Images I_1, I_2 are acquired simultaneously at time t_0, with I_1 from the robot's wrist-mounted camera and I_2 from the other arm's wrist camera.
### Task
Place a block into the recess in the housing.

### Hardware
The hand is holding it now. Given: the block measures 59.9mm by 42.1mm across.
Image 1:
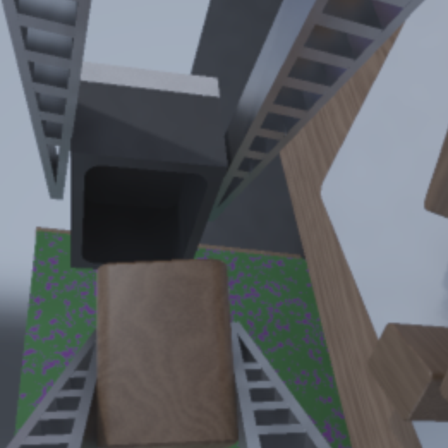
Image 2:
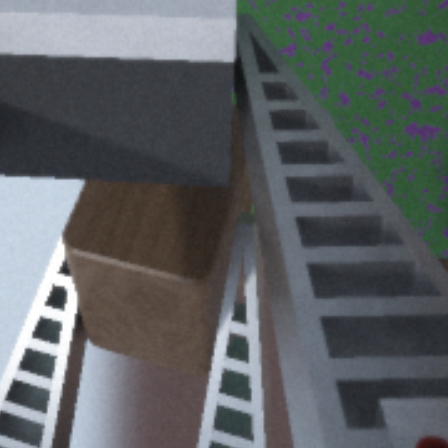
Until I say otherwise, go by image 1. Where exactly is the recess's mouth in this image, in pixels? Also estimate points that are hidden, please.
(139, 223)

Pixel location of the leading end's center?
(166, 290)

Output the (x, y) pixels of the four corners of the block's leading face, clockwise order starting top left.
(97, 263), (224, 257), (217, 310), (122, 314)

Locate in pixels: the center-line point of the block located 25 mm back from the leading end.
(168, 356)

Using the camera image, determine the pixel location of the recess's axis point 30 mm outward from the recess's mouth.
(140, 290)

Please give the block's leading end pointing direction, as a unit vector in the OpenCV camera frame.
[-0.04, -0.96, 0.27]

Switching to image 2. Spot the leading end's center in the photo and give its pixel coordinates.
(164, 172)

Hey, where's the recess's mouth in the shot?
(128, 84)

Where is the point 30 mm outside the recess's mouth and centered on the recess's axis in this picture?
(132, 169)

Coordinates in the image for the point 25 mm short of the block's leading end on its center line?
(168, 221)

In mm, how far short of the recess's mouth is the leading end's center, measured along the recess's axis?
29.8 mm

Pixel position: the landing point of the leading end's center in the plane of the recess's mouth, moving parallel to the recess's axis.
(163, 87)

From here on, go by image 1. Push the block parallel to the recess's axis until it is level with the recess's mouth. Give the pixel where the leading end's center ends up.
(163, 224)

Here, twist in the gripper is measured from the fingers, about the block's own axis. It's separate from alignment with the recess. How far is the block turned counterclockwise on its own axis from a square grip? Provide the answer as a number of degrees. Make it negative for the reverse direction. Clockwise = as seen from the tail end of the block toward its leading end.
0

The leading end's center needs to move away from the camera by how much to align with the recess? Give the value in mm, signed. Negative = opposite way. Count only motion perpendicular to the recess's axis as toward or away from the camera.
-0.6

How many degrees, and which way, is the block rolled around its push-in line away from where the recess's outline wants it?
13° counterclockwise.

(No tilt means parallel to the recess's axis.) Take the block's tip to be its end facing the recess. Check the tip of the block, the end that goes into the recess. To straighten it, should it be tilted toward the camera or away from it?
Away from it

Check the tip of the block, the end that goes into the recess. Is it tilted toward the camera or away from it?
Toward the camera

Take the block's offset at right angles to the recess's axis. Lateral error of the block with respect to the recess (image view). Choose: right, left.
Right

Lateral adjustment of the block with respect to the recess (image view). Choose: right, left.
Left

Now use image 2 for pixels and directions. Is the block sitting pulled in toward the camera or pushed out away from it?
Pulled in toward the camera, 1.8 mm.

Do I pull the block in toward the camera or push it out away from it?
Push it out away from the camera, 1.8 mm.
